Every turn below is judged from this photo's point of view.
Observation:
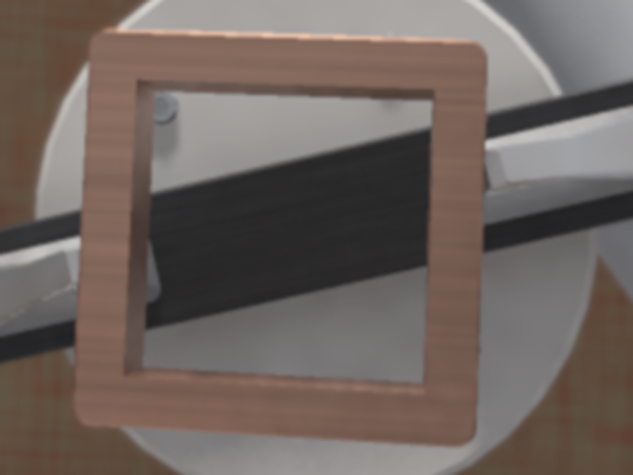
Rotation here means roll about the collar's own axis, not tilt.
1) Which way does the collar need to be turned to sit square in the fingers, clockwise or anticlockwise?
anticlockwise
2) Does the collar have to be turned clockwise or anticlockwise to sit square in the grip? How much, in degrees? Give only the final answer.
anticlockwise, 15.7°
